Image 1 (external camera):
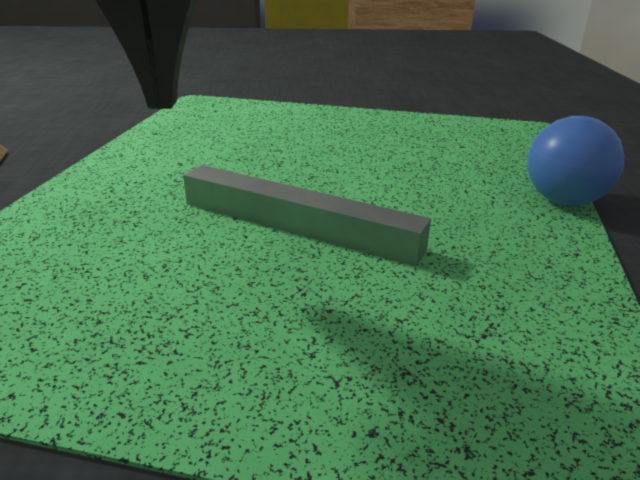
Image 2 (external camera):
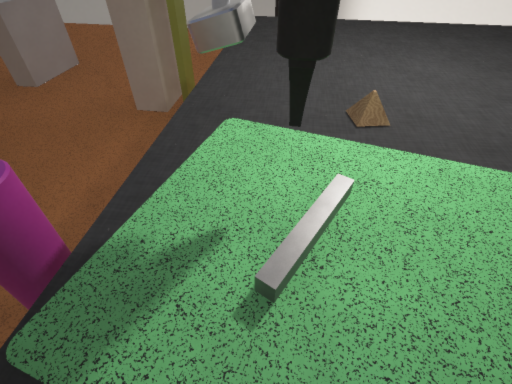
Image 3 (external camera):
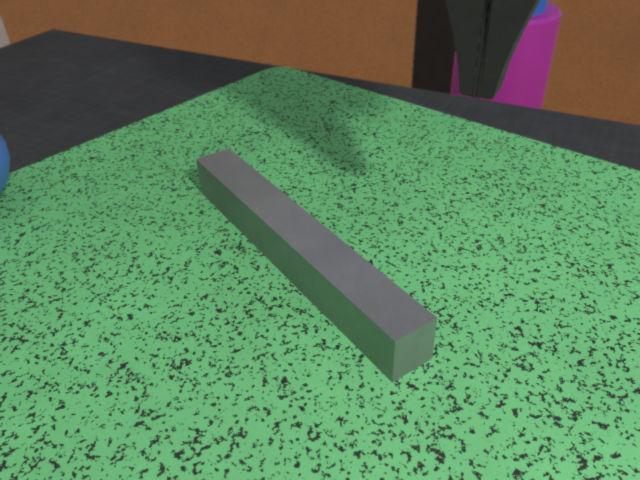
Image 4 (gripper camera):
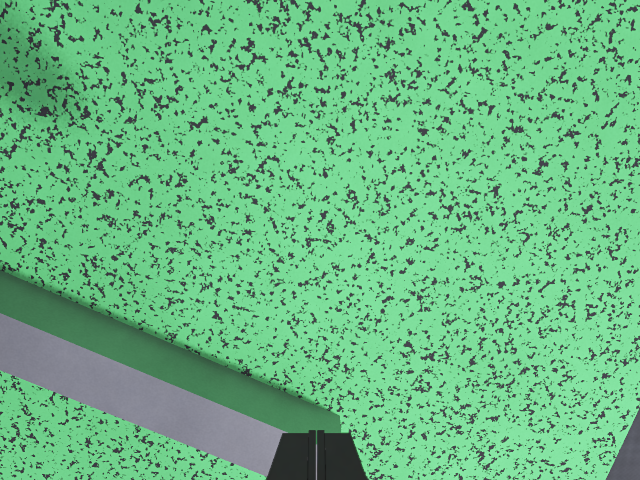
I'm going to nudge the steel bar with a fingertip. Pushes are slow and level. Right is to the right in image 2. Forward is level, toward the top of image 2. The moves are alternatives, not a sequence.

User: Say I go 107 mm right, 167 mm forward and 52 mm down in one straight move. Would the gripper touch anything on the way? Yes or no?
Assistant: No

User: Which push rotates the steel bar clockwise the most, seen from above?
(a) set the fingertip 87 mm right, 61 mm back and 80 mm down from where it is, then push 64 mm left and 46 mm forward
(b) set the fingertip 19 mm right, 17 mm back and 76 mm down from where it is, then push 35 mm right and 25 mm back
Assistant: (b)

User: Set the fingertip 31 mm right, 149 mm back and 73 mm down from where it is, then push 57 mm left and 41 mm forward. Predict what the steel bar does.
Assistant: It slides, and turns clockwise by about 20° (seen from above).

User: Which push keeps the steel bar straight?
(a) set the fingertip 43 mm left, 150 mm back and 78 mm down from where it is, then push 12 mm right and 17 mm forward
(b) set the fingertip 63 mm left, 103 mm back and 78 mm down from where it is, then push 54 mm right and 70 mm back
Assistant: (a)

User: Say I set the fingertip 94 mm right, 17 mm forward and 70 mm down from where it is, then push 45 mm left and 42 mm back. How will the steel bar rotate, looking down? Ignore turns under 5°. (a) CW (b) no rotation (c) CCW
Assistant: b

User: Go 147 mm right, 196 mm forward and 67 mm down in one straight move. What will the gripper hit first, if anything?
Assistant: The wooden pyramid

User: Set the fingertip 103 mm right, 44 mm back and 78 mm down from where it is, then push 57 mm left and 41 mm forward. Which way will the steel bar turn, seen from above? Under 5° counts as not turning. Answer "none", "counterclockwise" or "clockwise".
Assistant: counterclockwise
